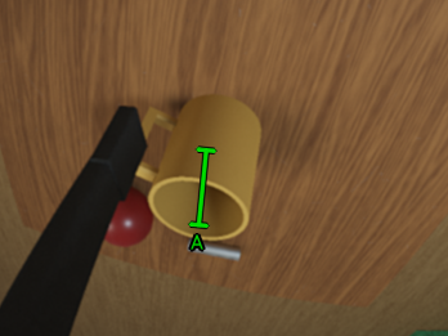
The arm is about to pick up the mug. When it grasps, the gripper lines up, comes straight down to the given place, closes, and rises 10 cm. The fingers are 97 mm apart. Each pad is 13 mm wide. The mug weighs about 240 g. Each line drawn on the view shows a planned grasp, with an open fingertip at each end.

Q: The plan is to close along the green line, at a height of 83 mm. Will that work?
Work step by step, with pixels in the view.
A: Open fingertips: (198, 224) and (206, 150)
Way in: clear.
The fingers overlap it by 18 mm from their tips.
Width at the pads: 78 mm
Once gripped, the pads press on it head-on.
Weight: about 240 g
Center of mass: (204, 157), 6 mm horizontally from the middle of where it's gripped
The pads can hold that.
Answer: Yes.
